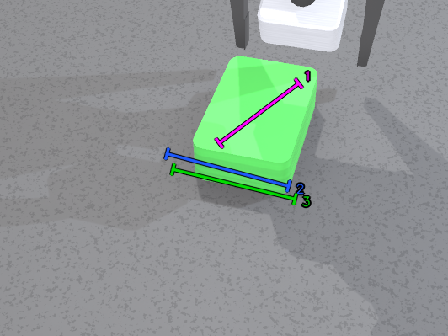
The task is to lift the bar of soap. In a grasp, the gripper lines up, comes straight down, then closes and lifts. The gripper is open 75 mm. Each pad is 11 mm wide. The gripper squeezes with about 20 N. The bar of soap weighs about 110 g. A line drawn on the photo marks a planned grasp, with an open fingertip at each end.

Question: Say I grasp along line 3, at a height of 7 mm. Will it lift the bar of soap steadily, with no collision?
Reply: No
